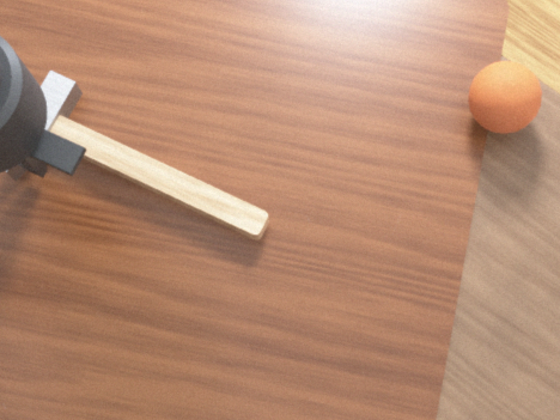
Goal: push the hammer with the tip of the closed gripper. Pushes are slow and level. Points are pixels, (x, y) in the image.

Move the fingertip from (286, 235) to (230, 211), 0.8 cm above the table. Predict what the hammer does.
It slides along with almost no turn.
